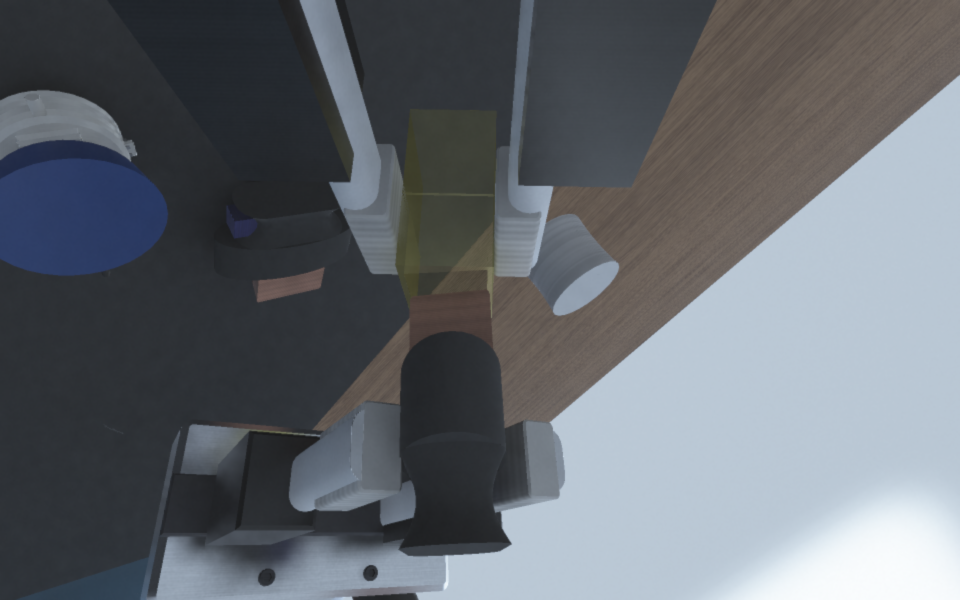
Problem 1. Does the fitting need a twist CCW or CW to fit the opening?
It needs a 3° twist CCW.
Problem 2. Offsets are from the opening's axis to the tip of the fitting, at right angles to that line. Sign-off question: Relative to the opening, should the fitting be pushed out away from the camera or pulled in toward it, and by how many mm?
In toward the camera, 4.7 mm
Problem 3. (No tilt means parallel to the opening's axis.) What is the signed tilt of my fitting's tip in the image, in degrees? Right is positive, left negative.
-4°
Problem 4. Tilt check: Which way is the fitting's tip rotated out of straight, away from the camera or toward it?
The tip is rotated 4° away from the camera.
